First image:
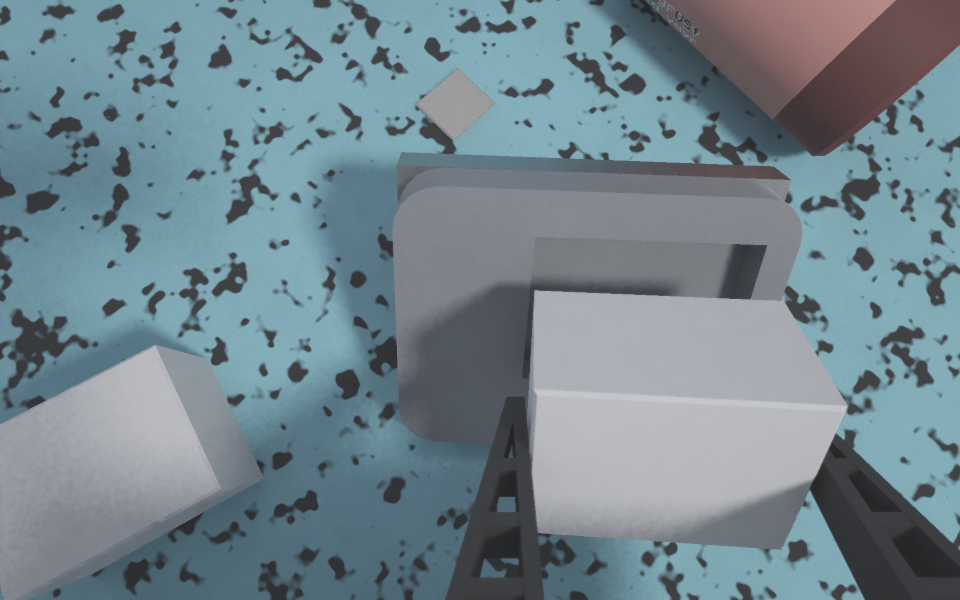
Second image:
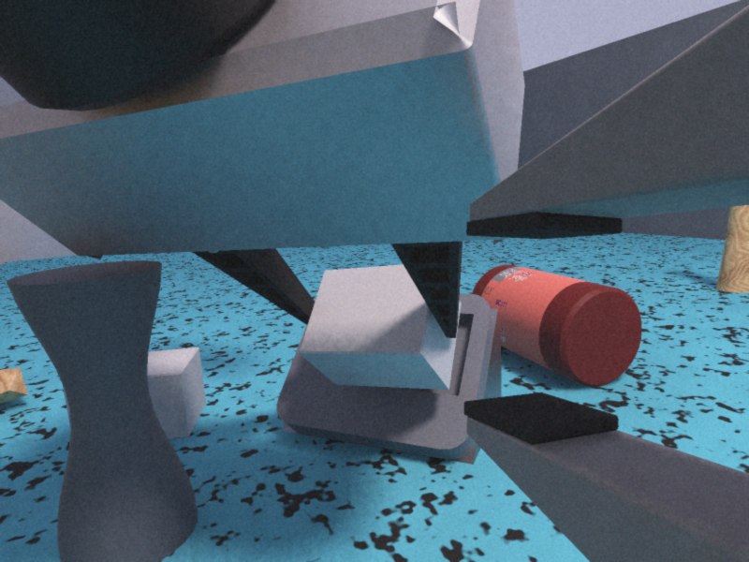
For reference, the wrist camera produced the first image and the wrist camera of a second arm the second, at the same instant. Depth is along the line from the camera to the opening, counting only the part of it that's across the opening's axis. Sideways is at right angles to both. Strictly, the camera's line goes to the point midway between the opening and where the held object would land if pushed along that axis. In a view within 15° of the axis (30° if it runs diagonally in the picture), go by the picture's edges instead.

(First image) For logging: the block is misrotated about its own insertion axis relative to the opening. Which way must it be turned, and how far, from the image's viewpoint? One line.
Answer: clockwise 2 degrees

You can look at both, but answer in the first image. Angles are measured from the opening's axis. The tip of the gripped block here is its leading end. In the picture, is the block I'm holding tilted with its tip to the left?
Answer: No

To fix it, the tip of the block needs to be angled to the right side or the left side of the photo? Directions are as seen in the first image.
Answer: It needs to be angled to the left side.

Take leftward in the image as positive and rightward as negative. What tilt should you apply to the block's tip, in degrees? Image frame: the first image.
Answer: 6°

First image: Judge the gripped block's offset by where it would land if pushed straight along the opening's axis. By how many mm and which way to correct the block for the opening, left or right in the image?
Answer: 2.7 mm right

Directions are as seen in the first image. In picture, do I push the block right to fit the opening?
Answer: Yes

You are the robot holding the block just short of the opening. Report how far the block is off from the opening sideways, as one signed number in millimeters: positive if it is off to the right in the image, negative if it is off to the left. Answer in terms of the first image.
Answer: -2.7 mm

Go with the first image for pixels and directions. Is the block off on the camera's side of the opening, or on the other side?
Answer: the other side

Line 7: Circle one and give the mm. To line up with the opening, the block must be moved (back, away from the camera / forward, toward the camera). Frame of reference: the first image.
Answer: Forward, toward the camera, 4.5 mm

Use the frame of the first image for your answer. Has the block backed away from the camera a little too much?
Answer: Yes
